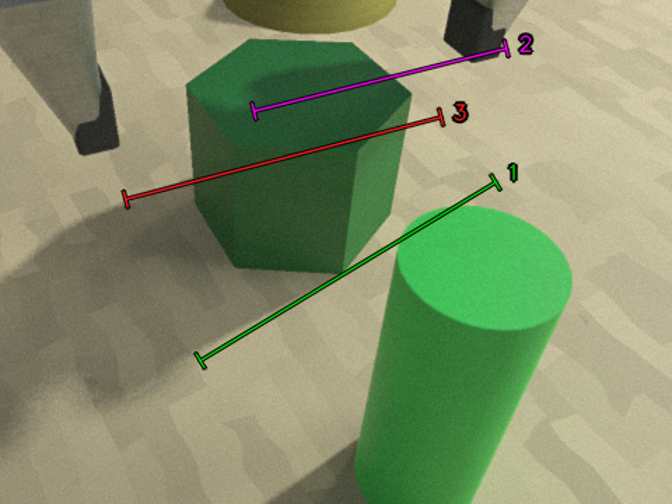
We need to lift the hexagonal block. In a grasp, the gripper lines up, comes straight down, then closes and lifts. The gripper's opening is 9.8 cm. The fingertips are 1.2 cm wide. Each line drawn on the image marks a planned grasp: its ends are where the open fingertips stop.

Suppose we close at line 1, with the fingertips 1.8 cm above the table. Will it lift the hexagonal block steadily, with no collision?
No
